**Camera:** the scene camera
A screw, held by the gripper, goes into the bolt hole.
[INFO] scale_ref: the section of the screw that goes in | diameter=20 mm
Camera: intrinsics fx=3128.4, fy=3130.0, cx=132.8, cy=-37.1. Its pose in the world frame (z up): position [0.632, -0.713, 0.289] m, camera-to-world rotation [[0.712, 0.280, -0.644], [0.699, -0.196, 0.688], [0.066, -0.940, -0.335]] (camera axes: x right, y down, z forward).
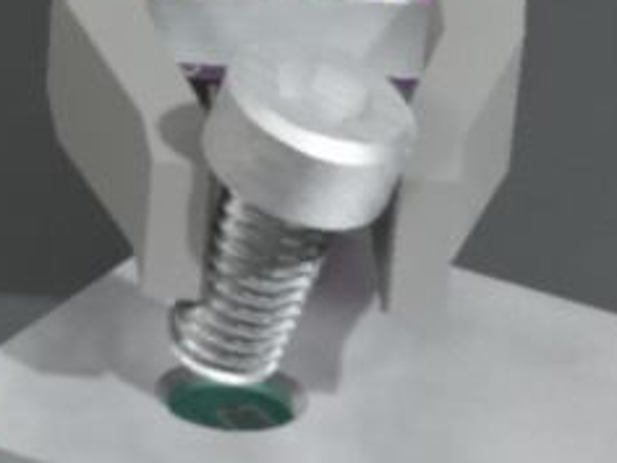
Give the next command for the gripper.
Tilt the screw's top 14 degrees to the left and 11 degrees away from the viewer, pivoting on its tip. Shift the screw 2.5 mm to the right. Then slide it straight in.
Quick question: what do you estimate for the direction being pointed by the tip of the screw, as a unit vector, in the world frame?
[-0.30, -0.03, -0.95]
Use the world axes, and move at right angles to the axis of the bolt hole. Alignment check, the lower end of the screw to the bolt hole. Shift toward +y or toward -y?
+y
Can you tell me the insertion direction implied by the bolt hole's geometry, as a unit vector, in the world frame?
[0.00, 0.00, -1.00]
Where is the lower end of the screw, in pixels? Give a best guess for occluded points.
[220, 347]
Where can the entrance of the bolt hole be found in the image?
[231, 394]
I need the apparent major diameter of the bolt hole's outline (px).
130
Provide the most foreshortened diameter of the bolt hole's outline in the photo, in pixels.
60
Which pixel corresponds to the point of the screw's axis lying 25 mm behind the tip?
[269, 229]
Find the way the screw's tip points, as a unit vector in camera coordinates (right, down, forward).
[-0.30, 0.82, 0.50]
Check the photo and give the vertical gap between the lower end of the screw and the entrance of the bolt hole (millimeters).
8.3
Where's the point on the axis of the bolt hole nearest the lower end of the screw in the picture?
[235, 349]
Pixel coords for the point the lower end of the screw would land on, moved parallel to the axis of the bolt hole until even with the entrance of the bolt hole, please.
[216, 392]
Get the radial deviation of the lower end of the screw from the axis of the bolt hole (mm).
2.5
